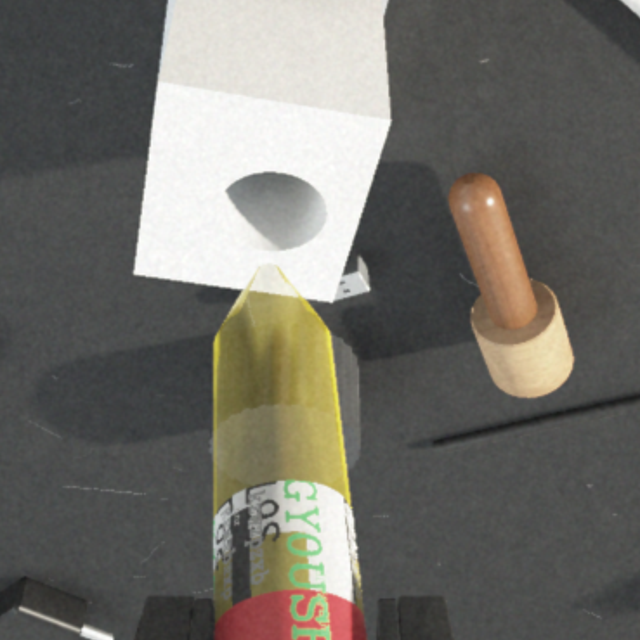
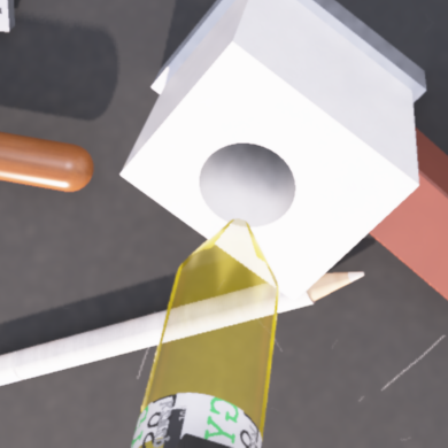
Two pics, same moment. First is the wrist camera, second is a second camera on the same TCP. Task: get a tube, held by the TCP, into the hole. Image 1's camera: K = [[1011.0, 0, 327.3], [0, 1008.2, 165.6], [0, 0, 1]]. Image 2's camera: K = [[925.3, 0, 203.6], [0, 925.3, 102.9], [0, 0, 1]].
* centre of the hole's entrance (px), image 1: (272, 212)
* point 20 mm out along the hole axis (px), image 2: (233, 240)
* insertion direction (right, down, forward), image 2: [0.17, -0.43, 0.89]
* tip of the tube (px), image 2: (238, 227)
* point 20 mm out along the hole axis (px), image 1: (267, 294)
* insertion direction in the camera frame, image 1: [0.00, -0.65, 0.76]
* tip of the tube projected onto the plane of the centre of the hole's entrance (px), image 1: (272, 211)
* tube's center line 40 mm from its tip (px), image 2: (207, 391)
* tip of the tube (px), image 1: (268, 273)
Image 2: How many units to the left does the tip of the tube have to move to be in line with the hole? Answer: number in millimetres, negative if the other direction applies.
0
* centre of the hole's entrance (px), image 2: (246, 185)
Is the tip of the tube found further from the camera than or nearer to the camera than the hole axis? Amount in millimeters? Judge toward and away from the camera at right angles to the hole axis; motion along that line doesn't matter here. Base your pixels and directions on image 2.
0 mm
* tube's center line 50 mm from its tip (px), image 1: (283, 531)
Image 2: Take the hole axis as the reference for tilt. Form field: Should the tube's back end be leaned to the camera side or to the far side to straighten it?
The back end should be leaned 6° to the camera side.
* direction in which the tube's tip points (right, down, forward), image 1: [-0.09, -0.61, 0.79]
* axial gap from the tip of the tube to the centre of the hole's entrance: 16 mm
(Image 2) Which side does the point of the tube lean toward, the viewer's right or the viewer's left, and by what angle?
The viewer's left, 2°
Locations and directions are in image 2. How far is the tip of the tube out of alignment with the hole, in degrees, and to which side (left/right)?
2 degrees, left
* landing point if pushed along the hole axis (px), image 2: (248, 186)
